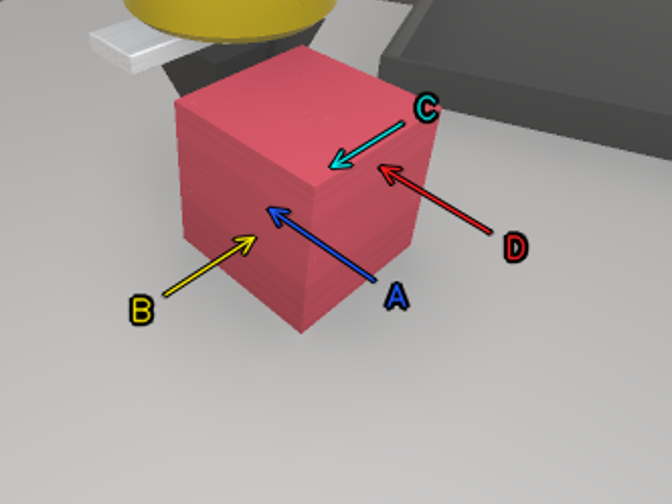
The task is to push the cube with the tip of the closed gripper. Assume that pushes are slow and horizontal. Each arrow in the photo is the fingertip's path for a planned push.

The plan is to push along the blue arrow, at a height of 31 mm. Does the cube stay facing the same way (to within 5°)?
No
